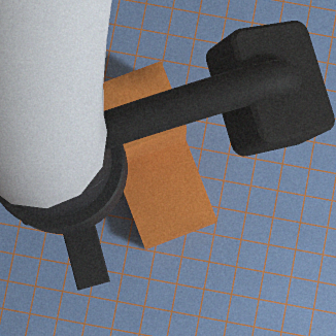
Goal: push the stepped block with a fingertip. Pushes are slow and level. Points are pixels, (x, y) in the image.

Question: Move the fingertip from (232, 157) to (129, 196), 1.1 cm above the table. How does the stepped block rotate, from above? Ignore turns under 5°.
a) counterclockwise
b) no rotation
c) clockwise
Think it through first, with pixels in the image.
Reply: In the image, it goes mostly left.
The center of mass is at (145, 141). Projected to the push's height, it's at (146, 145).
The push's line passes below the center of mass.
Pushing left, below the center of mass, turns it clockwise.
Answer: c
